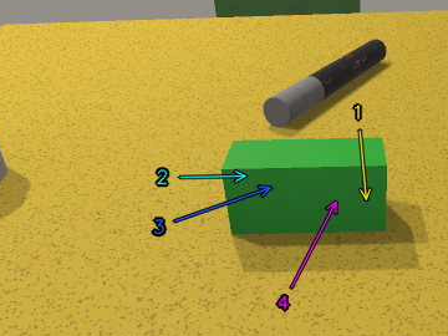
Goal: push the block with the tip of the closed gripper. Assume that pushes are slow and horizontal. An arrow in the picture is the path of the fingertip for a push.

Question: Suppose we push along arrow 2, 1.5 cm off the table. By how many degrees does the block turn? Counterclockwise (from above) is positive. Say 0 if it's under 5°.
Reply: 0
